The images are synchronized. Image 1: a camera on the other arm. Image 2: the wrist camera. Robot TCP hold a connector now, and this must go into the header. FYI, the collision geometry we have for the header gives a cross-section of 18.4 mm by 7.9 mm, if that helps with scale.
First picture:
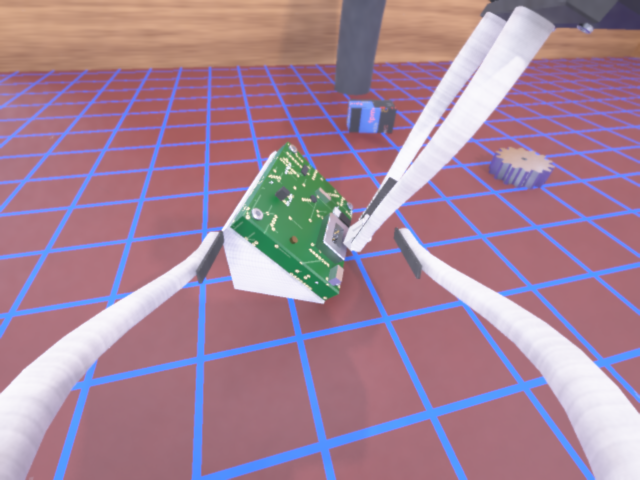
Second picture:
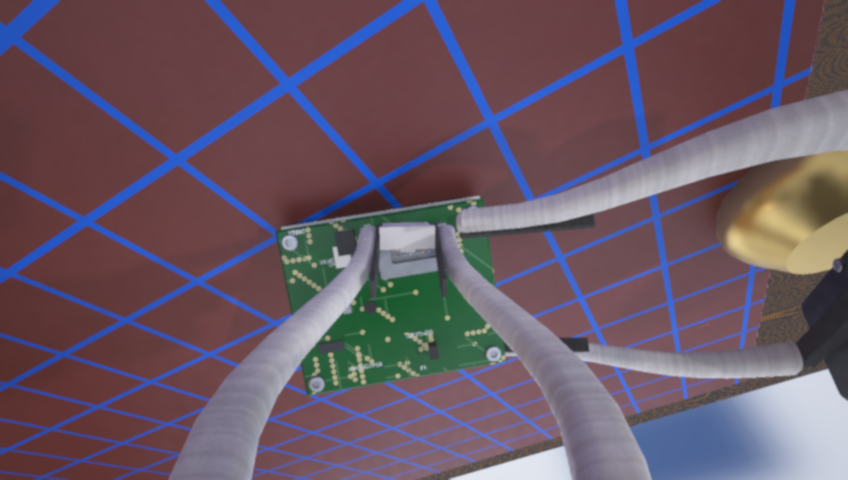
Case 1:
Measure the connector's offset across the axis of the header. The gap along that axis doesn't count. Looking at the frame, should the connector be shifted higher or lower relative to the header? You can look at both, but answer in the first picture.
Higher
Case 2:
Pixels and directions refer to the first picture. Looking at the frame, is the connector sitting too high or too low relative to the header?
Too low
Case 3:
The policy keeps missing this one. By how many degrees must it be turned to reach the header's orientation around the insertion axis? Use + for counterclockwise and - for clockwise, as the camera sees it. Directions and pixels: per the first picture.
8°
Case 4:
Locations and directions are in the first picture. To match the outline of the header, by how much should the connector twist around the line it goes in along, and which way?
Anticlockwise, 8°.
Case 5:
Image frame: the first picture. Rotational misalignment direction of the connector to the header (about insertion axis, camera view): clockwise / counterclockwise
clockwise
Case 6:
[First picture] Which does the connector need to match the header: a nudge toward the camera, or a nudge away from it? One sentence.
It needs a nudge toward the camera.
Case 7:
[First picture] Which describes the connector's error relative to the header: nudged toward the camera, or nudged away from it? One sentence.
It's nudged away from the camera.
